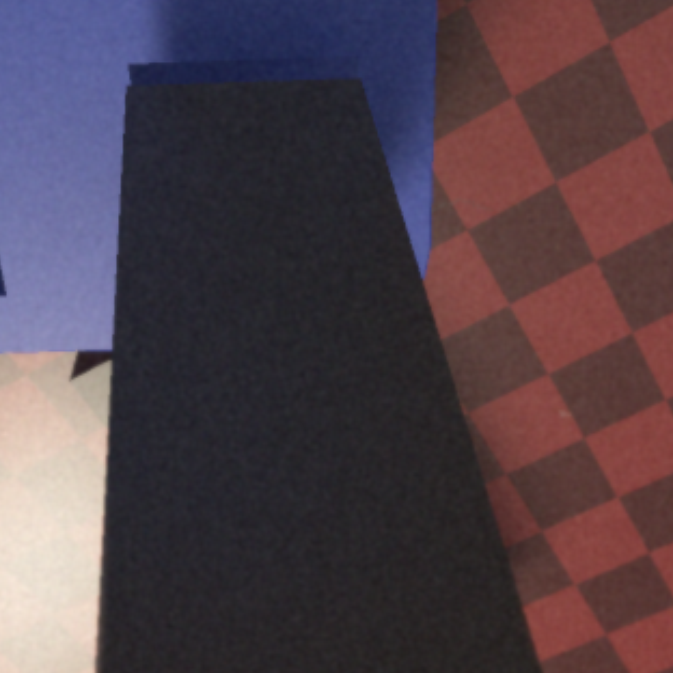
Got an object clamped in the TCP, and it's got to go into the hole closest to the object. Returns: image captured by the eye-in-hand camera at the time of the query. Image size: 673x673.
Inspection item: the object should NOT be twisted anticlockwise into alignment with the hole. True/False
False
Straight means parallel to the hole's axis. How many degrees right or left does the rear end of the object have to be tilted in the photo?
5.3° left.
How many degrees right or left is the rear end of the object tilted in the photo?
5.3° right.
